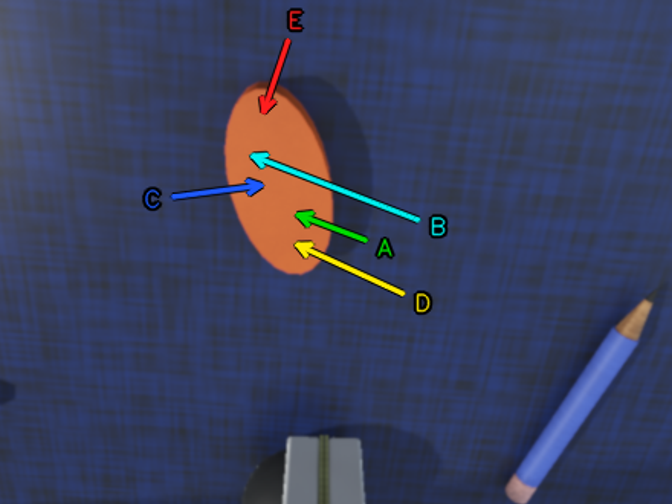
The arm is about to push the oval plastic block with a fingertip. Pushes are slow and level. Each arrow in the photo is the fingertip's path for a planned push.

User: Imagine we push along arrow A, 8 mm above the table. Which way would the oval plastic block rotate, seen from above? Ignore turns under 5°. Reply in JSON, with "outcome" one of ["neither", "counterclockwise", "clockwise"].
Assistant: {"outcome": "clockwise"}
